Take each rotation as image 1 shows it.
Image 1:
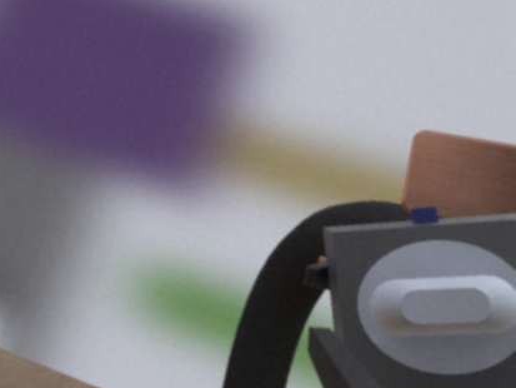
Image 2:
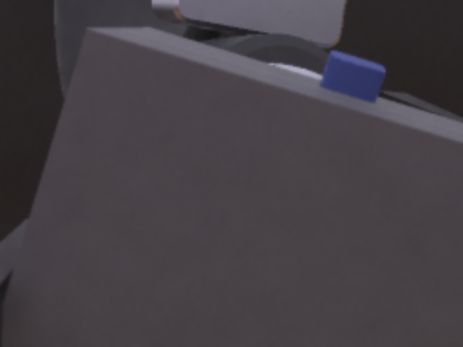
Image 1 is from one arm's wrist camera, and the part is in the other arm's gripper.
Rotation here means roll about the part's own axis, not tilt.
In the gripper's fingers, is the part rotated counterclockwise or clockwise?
counterclockwise

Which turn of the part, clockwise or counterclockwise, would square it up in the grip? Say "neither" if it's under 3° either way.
clockwise
